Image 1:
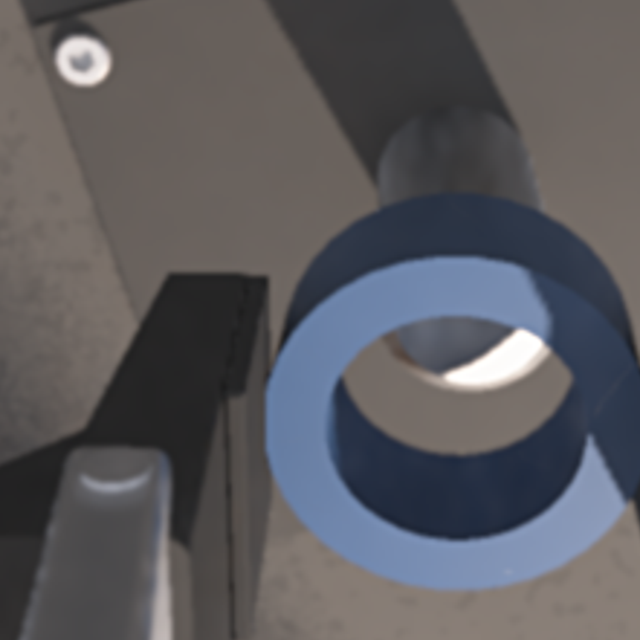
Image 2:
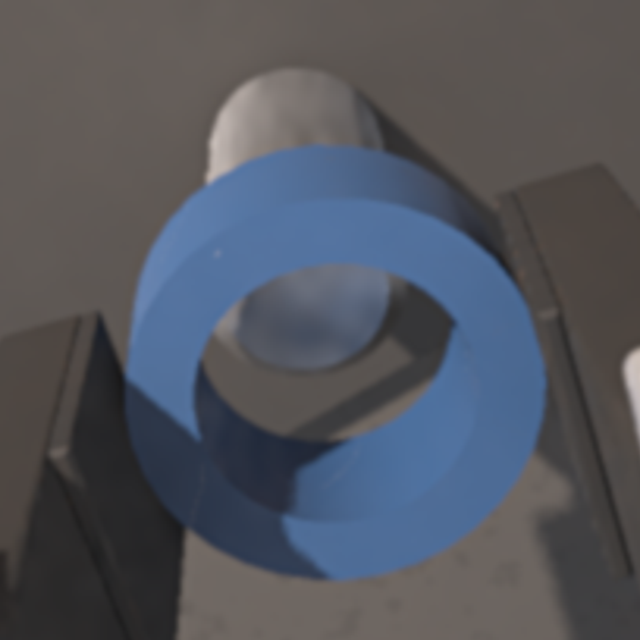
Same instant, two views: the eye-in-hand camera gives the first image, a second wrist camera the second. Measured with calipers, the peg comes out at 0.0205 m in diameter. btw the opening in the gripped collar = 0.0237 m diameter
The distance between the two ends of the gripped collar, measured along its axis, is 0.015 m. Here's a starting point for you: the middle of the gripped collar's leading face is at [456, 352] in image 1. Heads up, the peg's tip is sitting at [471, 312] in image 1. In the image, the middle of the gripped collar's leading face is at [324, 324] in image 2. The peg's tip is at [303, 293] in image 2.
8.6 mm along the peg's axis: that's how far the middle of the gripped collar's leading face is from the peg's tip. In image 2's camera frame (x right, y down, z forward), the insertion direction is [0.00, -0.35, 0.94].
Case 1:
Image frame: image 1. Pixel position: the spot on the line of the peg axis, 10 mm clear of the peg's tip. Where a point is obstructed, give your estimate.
[476, 356]

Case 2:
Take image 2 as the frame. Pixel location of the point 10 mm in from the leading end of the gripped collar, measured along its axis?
[331, 372]

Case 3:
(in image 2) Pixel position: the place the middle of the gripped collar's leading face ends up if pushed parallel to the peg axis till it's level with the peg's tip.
[321, 284]

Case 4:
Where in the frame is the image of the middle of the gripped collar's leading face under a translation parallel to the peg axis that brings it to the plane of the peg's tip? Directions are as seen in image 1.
[453, 315]

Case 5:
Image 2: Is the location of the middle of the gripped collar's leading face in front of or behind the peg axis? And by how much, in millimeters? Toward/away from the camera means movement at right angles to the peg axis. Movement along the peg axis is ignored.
In front, 0.8 mm

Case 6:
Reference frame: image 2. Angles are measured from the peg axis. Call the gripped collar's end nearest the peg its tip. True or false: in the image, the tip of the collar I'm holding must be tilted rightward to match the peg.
True

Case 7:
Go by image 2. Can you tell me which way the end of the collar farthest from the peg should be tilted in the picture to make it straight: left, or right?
Left

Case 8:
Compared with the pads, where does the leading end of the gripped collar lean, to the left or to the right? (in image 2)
Left

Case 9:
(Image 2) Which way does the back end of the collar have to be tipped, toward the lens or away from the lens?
Away from the lens

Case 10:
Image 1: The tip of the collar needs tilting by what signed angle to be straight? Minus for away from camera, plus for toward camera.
-2°

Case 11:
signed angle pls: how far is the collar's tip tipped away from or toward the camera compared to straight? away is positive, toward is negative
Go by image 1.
-2°
